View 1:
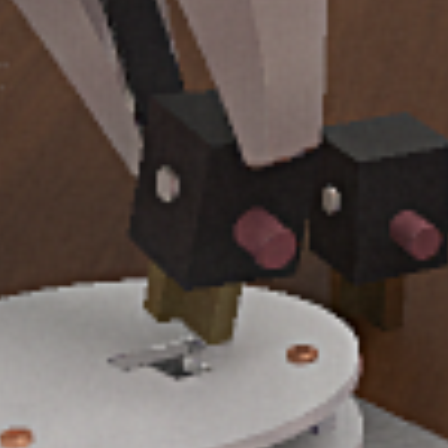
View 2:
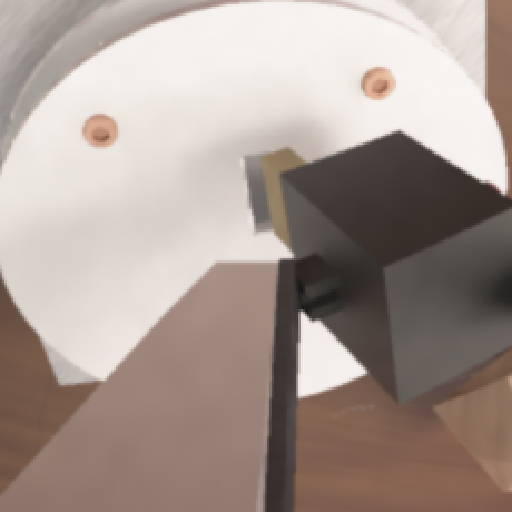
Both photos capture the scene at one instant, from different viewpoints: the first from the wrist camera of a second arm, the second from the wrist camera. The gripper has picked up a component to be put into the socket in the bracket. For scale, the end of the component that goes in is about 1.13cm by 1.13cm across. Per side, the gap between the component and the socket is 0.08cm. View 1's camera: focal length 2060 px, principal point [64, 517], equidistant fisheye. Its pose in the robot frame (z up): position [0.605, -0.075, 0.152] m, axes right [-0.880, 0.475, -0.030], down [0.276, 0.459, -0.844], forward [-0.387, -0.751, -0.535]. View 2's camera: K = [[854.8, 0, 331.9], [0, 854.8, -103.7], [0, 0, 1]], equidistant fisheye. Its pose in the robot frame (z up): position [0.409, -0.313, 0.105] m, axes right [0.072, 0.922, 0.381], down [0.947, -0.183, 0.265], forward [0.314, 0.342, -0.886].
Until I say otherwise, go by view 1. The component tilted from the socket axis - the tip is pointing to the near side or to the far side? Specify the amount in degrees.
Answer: 10 deg to the far side
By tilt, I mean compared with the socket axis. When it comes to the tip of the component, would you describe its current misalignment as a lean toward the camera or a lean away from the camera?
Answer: Away
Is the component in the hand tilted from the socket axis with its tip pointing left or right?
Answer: left
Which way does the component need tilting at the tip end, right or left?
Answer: Right
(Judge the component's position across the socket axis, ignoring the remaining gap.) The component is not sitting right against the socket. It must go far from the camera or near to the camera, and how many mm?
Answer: Near to the camera, by 1.7 mm.
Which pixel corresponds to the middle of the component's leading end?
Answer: [198, 324]
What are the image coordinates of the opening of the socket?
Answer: [170, 361]
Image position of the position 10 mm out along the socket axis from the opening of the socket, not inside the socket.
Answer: [164, 292]
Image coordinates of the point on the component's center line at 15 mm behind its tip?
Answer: [216, 228]
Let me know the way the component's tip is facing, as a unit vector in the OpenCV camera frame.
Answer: [-0.13, 0.81, 0.57]
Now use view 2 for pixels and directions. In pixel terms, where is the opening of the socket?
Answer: [297, 188]
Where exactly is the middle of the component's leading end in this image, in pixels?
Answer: [306, 179]
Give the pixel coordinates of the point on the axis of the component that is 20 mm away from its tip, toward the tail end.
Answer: [393, 254]
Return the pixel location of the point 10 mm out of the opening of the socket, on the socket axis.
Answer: [314, 235]
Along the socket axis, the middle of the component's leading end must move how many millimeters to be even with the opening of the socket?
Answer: 4.4 mm
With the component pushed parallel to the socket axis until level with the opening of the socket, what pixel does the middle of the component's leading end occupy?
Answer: [298, 160]
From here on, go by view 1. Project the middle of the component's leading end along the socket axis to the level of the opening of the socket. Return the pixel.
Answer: [200, 354]
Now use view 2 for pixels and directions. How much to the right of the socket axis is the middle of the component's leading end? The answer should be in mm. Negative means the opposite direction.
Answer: 1.4
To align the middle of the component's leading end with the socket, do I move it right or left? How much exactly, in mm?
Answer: 1.4 mm left
